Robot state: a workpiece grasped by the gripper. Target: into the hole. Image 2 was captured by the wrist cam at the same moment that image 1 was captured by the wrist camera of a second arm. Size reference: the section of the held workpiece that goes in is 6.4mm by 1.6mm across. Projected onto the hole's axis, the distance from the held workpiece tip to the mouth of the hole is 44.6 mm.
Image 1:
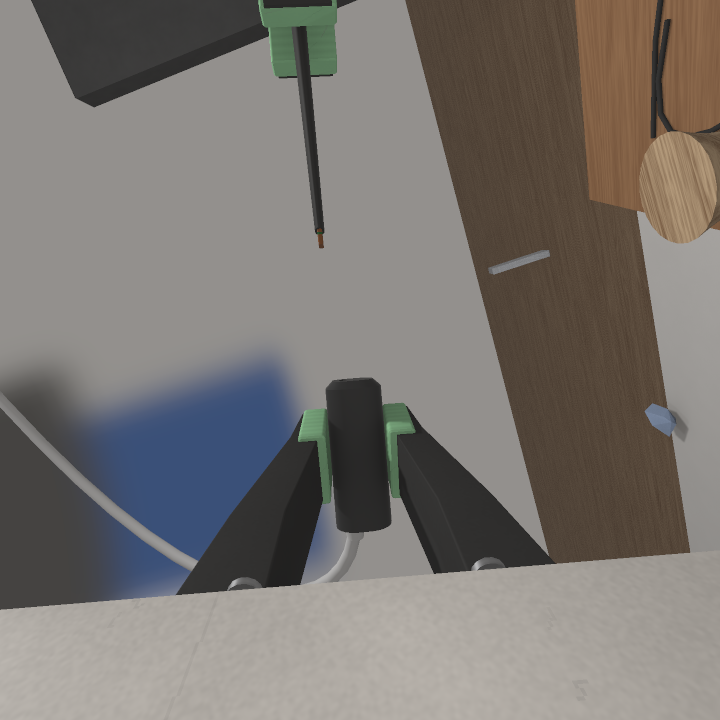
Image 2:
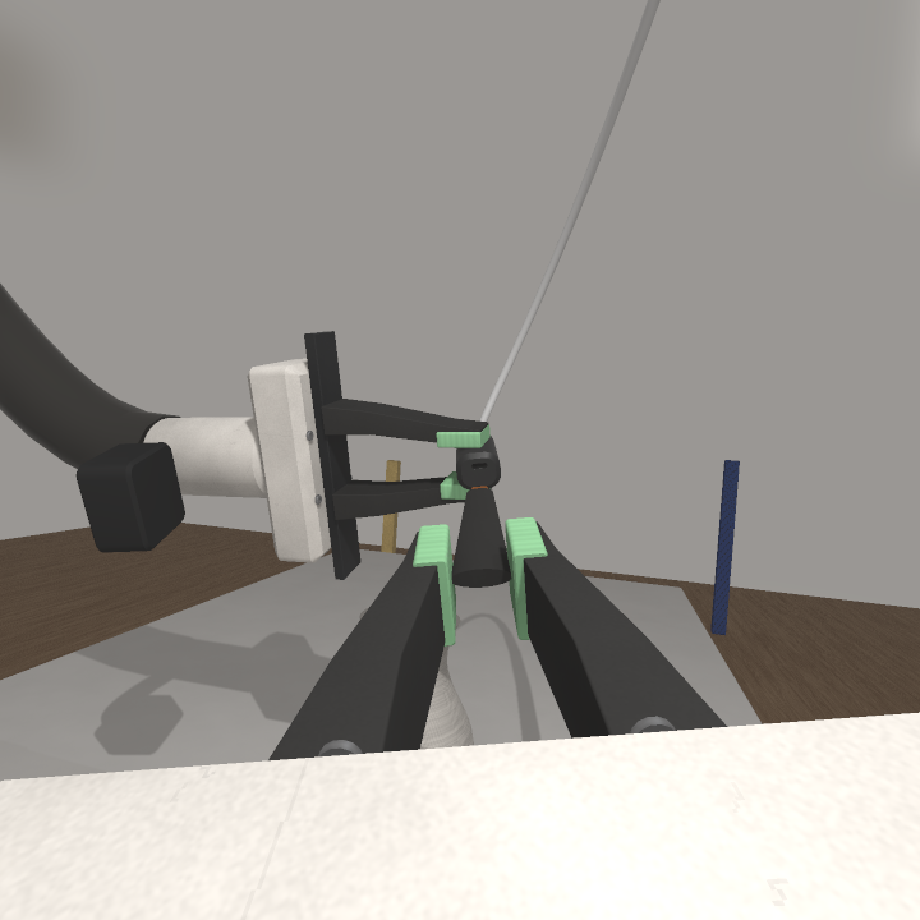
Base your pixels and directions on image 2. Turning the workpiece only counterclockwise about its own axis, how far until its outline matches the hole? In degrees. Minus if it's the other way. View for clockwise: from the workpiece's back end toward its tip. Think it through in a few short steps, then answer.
Across its tip, its midline runs from (471, 489) to (487, 487)
Matched to the hole, that would run from (471, 489) to (487, 487)
So it's rolled about 0°
So: 0
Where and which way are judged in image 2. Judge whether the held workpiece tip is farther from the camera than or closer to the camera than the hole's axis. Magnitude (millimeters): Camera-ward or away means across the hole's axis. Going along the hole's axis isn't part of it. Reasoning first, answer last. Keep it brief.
Image 2: tip at (479, 488), hole at (479, 466)
Image 1: tip at (321, 246), hole at (342, 380)
Let g be the gap along the axis, d the offset away from image 2's camera, and s the offset to the right in image 2
s ≈ -1.2 mm
In image 2 it looks 8.5 mm out along the axis: 0.27 g + 0.96 d + 0.01 s = 8.5
In image 1 it looks 44.5 mm out along the axis: 1.0 g + 0.05 s = 44.5
Solving: g = 44.6 mm, d = -3.7 mm
So: Closer, 3.7 mm
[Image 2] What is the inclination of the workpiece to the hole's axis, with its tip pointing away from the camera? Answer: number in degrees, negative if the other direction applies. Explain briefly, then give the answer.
If it were straight, the workpiece would be seen about 18° from end-on
It's seen about 17° from end-on
Its back end leans 18 - 17 = 1° closer to the camera, so its tip points farther from the camera
So: 1
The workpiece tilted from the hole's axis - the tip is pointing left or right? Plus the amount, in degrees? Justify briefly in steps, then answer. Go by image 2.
Tip at (479, 488)
50 mm back along its center line: (480, 537)
If it were straight, that would be at (485, 540)
The difference has a component of 4.8 px left
At about 3.4 px/mm, that's 4.8 / 3.4 = 1.4 mm
Its back end leans asin(1.4 / 50) = 2° that way, so its tip points right
So: Right, 2 degrees
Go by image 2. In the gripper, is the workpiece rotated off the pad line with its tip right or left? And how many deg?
Right, 2 degrees
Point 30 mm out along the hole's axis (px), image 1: (335, 290)
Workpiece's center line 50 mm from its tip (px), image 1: (305, 91)
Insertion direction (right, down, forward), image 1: [0.08, 1.00, 0.01]
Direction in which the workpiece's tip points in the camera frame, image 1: [0.10, 0.99, 0.04]
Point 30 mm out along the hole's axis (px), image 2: (482, 485)
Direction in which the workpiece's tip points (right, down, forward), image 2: [0.03, -0.24, 0.97]
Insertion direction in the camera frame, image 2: [0.00, -0.26, 0.97]
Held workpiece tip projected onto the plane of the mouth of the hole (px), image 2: (476, 458)
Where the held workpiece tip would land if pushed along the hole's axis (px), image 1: (332, 381)
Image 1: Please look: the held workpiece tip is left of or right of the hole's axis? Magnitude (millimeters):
Left, 3.6 mm
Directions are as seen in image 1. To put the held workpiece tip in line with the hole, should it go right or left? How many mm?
Right, 3.6 mm
